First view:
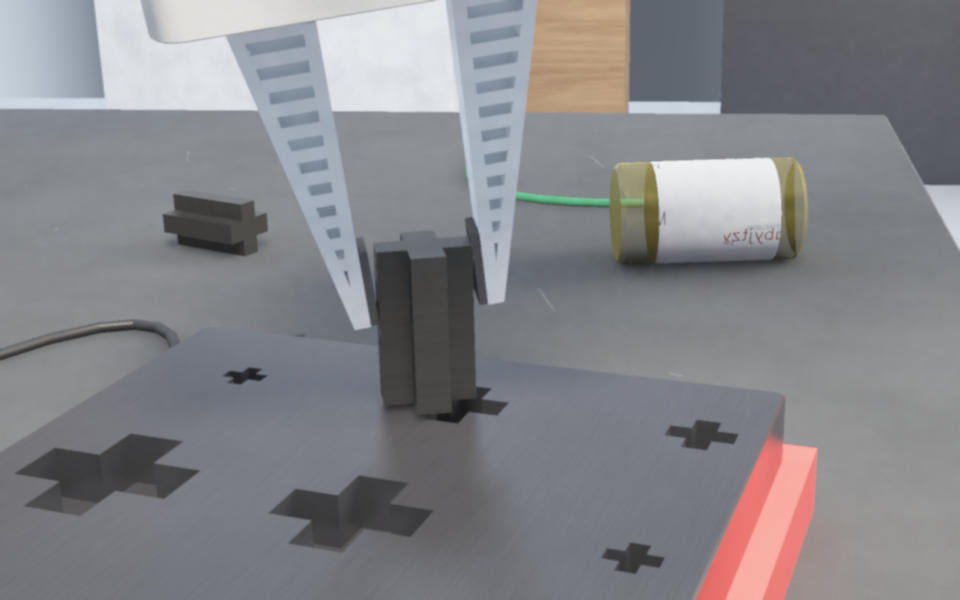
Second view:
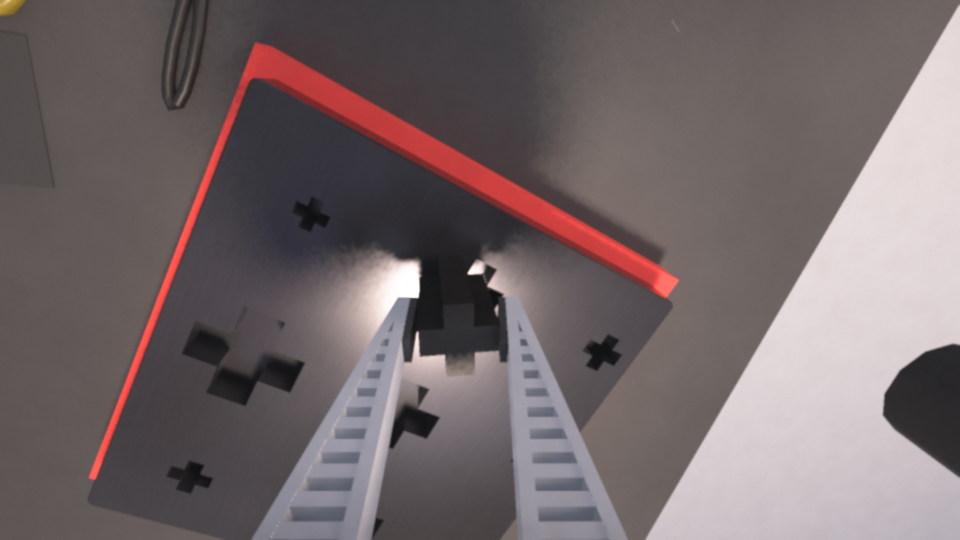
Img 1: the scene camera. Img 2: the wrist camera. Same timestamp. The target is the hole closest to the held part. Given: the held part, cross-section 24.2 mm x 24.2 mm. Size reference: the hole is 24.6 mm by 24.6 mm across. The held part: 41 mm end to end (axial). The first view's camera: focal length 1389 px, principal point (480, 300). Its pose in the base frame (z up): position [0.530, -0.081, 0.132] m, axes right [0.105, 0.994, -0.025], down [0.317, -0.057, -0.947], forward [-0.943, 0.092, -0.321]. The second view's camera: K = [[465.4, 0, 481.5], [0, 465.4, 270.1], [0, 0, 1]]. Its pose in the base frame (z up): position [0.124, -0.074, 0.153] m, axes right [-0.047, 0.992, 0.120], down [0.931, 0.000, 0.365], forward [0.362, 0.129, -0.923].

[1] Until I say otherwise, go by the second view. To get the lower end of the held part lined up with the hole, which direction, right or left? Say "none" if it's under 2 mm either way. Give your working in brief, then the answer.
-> Tip at (451, 285), hole at (471, 290)
Gap along the axis ≈ 1.6 mm
Pushed straight in, it lands at (451, 284)
Its miss has a component of 18.5 px left
Scale that way ≈ 2.61 px/mm
Offset = 18.5 / 2.61 = 7.1 mm
Answer: Right
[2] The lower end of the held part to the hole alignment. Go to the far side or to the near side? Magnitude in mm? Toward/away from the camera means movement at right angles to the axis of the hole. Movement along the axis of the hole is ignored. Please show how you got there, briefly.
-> The second view: tip at (451, 285), hole at (471, 290)
The first view: tip at (428, 395), hole at (459, 403)
Let g be the gap along the axis, d the offset away from the second view's camera, and s the offset to the right in the second view
s ≈ -7.1 mm
In the second view it looks -3.6 mm out along the axis: 0.42 g + 0.91 d + 0.04 s = -3.6
In the first view it looks 2.3 mm out along the axis: 0.92 g - 0.37 d + 0.11 s = 2.3
Solving: g = 1.6 mm, d = -4.4 mm
Answer: Far side, 4.4 mm
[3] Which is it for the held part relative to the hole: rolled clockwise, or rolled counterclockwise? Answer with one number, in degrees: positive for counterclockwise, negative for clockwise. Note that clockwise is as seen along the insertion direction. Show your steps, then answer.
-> Across its tip, its midline runs from (419, 287) to (483, 283)
Matched to the hole, that would run from (422, 272) to (479, 298)
So it's rolled about 31° counterclockwise
Answer: +31
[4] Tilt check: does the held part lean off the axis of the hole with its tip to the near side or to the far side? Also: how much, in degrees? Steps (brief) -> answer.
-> If it were straight, the held part would be seen about 24° from end-on
It's seen about 24° from end-on
Its back end leans 24 - 24 = 0°
Answer: 0 degrees
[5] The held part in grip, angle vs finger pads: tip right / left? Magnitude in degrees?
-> Left, 7 degrees
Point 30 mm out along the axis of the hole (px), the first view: (455, 294)
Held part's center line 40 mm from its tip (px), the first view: (422, 249)
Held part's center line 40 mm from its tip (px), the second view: (459, 338)
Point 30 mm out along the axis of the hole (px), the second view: (480, 328)
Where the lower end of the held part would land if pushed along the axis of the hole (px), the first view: (428, 401)
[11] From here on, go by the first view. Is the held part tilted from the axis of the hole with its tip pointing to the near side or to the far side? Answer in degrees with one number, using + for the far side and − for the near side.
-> 0
